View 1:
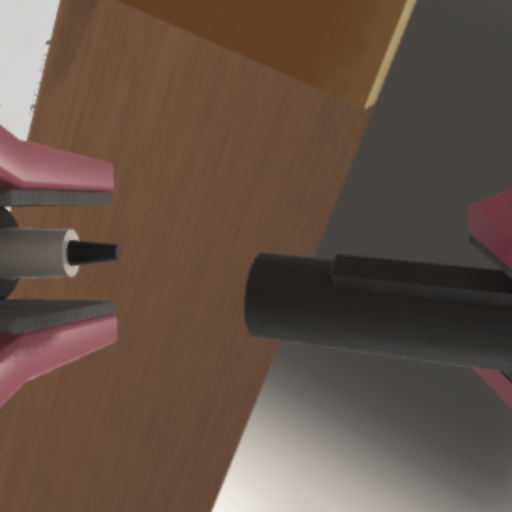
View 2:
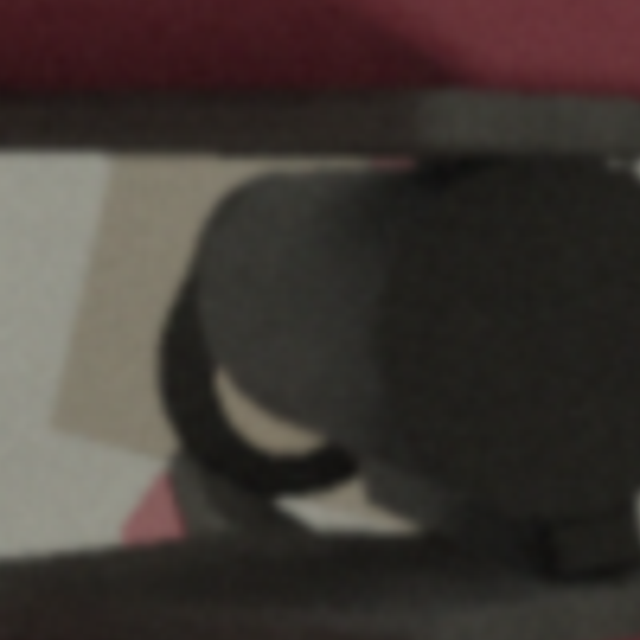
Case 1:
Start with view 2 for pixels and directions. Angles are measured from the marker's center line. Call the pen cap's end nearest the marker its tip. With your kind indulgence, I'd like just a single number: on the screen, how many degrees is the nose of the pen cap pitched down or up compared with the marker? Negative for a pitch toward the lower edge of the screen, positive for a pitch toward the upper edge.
-2°
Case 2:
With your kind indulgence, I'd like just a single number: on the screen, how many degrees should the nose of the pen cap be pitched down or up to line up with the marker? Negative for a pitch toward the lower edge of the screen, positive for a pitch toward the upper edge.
+2°
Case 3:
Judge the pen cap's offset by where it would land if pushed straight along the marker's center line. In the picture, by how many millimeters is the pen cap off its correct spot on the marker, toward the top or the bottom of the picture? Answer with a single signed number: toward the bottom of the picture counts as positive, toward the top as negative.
-6 mm
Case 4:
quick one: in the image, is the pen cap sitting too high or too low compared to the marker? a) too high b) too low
a
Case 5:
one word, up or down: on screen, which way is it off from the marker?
up
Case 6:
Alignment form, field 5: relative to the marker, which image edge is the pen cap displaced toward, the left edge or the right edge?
Right edge
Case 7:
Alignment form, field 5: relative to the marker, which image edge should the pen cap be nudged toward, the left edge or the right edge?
Left edge
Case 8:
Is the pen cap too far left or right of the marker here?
right
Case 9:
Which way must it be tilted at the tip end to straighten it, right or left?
right
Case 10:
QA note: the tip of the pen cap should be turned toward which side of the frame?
Right
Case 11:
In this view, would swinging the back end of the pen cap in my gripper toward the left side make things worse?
No
